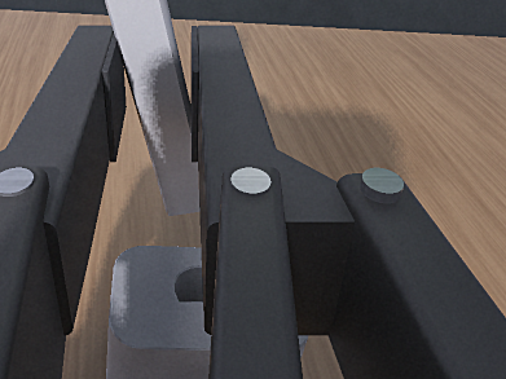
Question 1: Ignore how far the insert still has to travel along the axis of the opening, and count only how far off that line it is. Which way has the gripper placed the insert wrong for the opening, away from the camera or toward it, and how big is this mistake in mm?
Away from the camera, 15.0 mm.
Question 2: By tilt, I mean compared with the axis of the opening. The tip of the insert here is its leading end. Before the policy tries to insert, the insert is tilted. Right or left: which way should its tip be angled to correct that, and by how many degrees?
Left, 17 degrees
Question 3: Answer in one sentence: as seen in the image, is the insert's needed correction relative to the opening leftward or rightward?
Its needed correction is rightward.
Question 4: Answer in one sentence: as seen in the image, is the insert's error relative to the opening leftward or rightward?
Its error is leftward.
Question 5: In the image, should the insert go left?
No
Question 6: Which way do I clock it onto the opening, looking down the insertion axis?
Counterclockwise
